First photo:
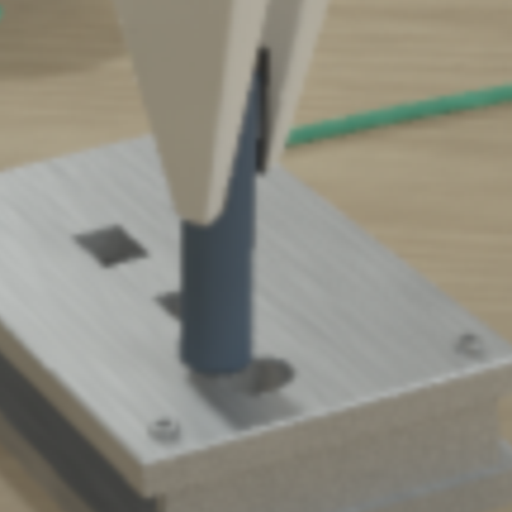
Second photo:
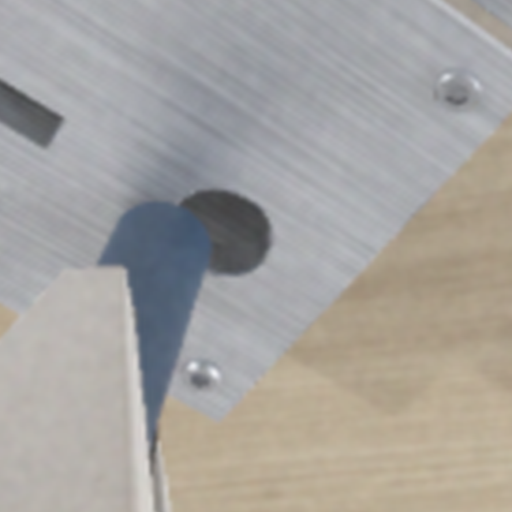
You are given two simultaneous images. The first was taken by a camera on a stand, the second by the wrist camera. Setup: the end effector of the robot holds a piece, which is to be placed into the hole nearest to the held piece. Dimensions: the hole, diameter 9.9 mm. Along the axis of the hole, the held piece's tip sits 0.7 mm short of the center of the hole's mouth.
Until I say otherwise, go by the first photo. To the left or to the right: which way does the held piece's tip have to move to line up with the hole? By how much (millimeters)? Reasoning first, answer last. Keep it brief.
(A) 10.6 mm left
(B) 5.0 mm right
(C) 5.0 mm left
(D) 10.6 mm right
Tip at (215, 365), hole at (255, 374)
Gap along the axis ≈ 0.7 mm
Pushed straight in, it lands at (215, 369)
Its miss has a component of 39.1 px to the left
Scale that way ≈ 7.8 px/mm
Offset = 39.1 / 7.8 = 5.0 mm
Answer: B
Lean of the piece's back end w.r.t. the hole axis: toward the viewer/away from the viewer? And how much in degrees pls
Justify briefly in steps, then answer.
Tip at (215, 365)
10 mm back along its center line: (216, 290)
If it were straight, that would be at (209, 294)
The difference has a component of 3.2 px away from the viewer
At about 3.41 px/mm, that's 3.2 / 3.41 = 0.9 mm
Its back end leans asin(0.9 / 10) = 5° that way, so its tip points toward the viewer
Answer: away, 5°
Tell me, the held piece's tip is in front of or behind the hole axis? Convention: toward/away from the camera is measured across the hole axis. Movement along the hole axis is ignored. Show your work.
The first photo: tip at (215, 365), hole at (255, 374)
The second photo: tip at (163, 240), hole at (220, 234)
Let g be the gap along the axis, d the offset away from the first photo's camera, and s the offset to the right in the first photo
s ≈ -5.0 mm
In the first photo it looks 1.6 mm out along the axis: 0.89 g + 0.45 d = 1.6
In the second photo it looks 2.1 mm out along the axis: 0.6 g - 0.54 d - 0.59 s = 2.1
Solving: g = 0.6 mm, d = 2.3 mm
Answer: behind
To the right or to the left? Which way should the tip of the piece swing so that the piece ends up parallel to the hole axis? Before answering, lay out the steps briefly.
Tip at (215, 365)
10 mm back along its center line: (216, 290)
If it were straight, that would be at (209, 294)
The difference has a component of 7.1 px to the right
At about 7.83 px/mm, that's 7.1 / 7.83 = 0.9 mm
Its back end leans asin(0.9 / 10) = 5° that way, so its tip points to the left
Answer: right
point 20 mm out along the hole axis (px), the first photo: (244, 231)
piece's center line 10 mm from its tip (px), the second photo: (142, 294)
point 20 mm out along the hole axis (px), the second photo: (179, 374)
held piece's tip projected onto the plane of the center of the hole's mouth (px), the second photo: (164, 236)
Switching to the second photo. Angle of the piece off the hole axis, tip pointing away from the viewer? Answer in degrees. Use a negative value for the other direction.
7
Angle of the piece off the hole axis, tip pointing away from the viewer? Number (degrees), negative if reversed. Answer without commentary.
7
